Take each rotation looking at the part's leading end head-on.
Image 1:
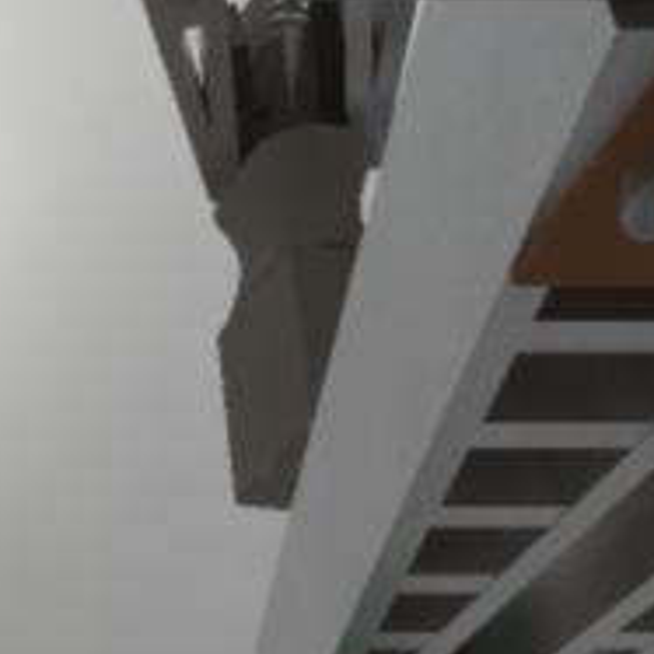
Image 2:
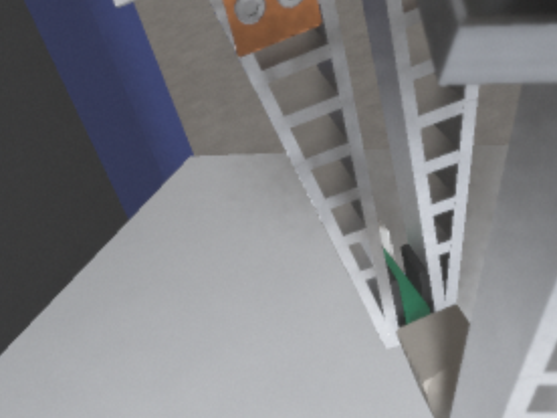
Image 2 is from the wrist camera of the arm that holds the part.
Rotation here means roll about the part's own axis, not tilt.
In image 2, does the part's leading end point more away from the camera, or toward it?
away
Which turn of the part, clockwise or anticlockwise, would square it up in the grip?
anticlockwise
